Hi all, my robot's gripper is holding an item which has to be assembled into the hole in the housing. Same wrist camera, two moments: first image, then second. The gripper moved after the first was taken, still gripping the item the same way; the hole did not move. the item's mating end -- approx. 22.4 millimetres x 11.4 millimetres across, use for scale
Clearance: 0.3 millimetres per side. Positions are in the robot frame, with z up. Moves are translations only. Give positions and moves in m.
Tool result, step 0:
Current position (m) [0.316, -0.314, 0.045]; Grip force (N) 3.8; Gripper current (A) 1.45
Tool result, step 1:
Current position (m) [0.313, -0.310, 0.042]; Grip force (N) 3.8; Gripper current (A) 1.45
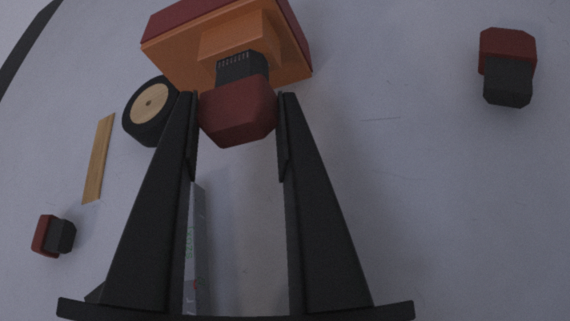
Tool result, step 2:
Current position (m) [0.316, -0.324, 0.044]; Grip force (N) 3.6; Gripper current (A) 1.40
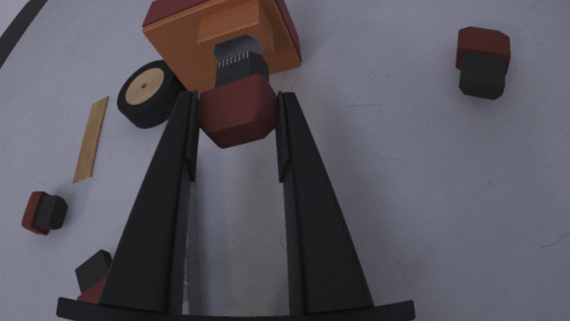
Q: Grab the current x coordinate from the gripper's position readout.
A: 0.316 m
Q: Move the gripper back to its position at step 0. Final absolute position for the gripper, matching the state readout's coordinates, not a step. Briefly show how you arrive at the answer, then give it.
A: Now at [0.316, -0.324, 0.044]
Move by [0.000, 0.010, 0.001]
x: 0.316 + 0.000 = 0.316
y: -0.324 + 0.010 = -0.314
z: 0.044 + 0.001 = 0.045
Answer: [0.316, -0.314, 0.045]
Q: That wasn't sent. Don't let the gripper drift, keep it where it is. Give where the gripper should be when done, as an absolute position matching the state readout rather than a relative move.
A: [0.316, -0.324, 0.044]
